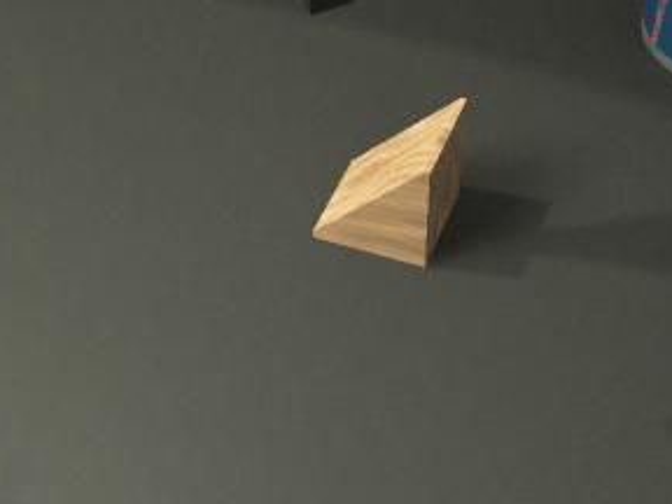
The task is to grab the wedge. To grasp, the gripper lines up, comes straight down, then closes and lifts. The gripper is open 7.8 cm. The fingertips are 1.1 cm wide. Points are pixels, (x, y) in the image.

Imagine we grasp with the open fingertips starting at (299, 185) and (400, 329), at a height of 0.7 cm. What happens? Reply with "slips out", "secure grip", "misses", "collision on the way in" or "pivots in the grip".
slips out
